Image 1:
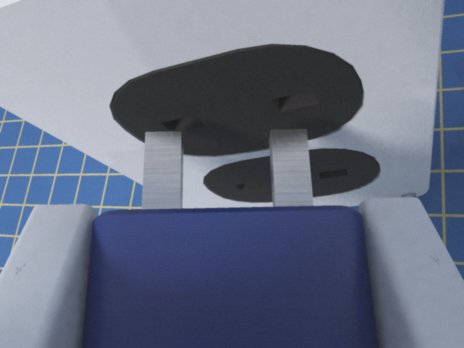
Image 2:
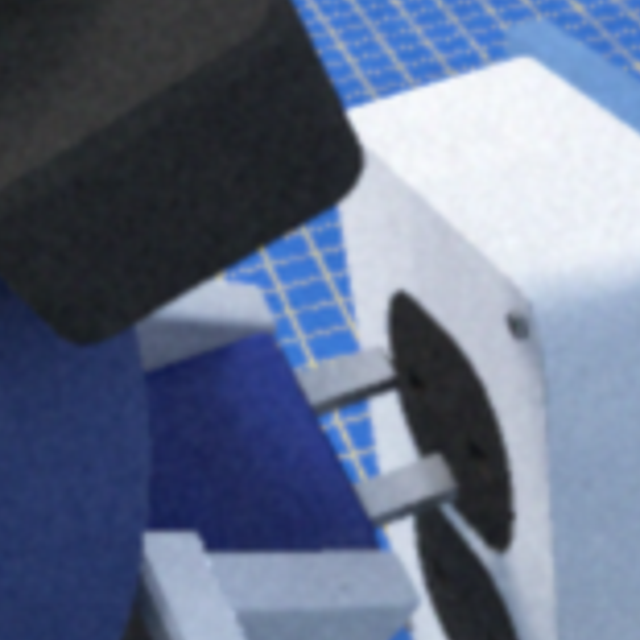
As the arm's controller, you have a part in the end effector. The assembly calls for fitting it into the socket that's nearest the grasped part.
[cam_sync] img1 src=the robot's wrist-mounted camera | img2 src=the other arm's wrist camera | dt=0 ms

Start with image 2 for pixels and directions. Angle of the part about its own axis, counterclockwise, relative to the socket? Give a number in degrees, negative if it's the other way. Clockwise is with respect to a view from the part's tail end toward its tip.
-21
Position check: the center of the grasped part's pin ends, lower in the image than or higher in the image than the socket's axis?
higher
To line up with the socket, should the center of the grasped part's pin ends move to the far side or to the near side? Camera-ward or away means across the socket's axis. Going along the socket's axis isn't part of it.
near side
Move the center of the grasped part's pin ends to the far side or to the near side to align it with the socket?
near side
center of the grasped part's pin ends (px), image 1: [226, 132]
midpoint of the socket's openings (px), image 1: [236, 113]
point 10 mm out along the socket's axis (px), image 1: [238, 164]
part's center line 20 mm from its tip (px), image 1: [228, 242]
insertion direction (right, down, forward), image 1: [-0.02, -0.94, 0.35]
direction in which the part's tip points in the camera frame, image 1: [-0.02, -0.94, 0.35]
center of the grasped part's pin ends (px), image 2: [419, 420]
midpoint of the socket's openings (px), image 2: [447, 422]
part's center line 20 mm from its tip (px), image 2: [299, 463]
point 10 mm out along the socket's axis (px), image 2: [388, 443]
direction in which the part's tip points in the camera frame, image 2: [0.91, -0.36, 0.21]
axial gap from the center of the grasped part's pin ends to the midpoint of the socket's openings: 4 mm
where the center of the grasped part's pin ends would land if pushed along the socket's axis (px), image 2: [442, 412]
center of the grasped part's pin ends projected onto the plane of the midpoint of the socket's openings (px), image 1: [225, 113]
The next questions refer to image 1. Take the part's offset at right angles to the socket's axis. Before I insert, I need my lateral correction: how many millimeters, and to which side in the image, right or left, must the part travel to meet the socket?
2 mm, right
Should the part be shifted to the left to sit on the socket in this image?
No
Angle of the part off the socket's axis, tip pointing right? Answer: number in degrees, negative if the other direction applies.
0
